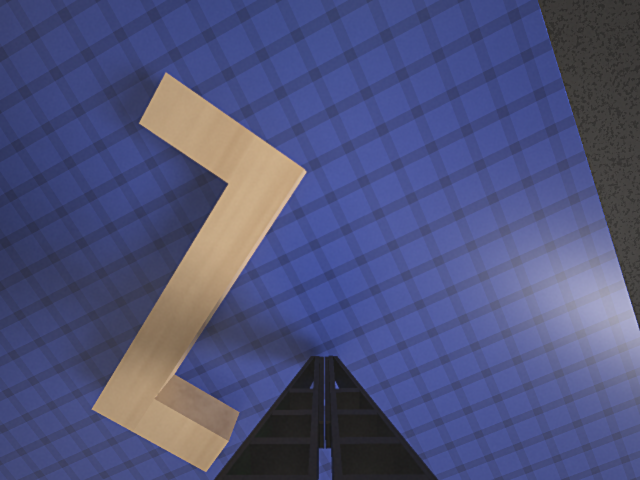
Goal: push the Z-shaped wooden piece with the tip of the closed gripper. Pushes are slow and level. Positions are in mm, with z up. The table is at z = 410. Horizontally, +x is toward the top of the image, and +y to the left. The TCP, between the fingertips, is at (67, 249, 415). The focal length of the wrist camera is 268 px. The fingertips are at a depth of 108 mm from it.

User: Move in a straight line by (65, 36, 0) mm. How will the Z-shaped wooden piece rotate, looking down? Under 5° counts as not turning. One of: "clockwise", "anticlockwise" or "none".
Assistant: anticlockwise

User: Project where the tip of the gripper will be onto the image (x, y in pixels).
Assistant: (224, 201)

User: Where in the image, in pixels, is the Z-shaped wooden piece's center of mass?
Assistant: (197, 292)
